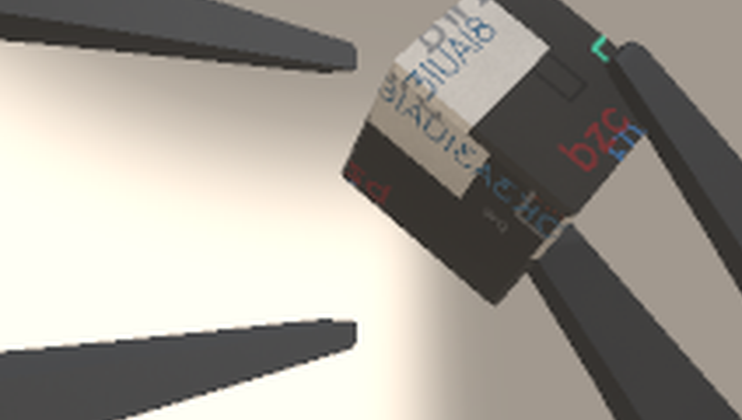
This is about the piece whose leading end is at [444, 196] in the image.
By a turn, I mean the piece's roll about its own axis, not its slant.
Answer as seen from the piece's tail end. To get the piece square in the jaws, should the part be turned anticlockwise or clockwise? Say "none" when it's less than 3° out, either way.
anticlockwise

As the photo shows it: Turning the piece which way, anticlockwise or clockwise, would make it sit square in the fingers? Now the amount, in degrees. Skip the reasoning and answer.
clockwise, 21.7°

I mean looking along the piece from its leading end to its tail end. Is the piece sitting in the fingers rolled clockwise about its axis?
no

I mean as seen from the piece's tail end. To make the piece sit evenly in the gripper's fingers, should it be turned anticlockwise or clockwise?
anticlockwise
